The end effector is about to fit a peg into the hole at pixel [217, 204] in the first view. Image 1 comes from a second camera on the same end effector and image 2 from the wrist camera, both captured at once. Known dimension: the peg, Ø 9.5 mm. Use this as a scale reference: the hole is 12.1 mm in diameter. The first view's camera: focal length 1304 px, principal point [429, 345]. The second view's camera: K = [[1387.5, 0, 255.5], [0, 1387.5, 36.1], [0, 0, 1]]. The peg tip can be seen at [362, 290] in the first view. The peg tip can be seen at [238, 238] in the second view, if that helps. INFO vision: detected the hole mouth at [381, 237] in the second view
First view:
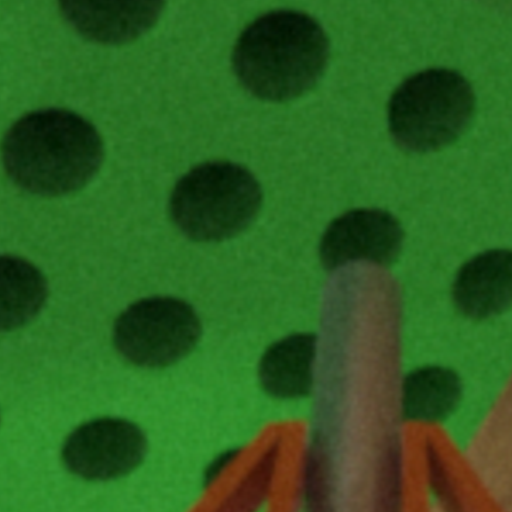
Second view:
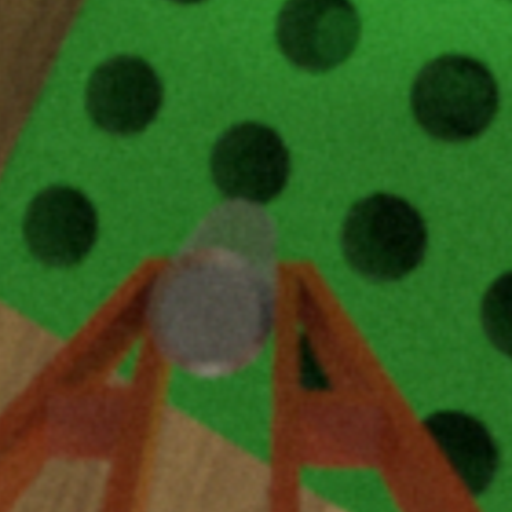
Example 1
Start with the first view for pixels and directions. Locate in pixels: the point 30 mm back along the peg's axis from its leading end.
[354, 465]
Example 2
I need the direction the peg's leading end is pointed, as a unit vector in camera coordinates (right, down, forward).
[-0.02, -0.61, 0.79]
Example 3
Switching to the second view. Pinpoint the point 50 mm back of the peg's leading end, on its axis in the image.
[220, 288]
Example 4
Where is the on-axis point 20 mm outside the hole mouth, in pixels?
[351, 251]
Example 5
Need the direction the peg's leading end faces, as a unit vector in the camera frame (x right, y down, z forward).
[0.02, 0.06, 1.00]
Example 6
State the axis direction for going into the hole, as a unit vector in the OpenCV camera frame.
[0.27, 0.05, 0.96]
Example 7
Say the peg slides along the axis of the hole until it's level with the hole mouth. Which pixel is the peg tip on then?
[281, 225]
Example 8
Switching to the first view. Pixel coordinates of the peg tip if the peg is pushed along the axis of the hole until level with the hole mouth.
[325, 199]
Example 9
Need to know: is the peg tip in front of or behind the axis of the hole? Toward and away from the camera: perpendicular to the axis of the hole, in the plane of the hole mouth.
behind
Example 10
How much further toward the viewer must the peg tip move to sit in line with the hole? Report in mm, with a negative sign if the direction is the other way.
4
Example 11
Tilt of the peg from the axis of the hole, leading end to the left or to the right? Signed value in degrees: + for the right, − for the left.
14
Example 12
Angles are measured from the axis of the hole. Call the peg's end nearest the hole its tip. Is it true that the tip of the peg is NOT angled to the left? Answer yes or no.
yes
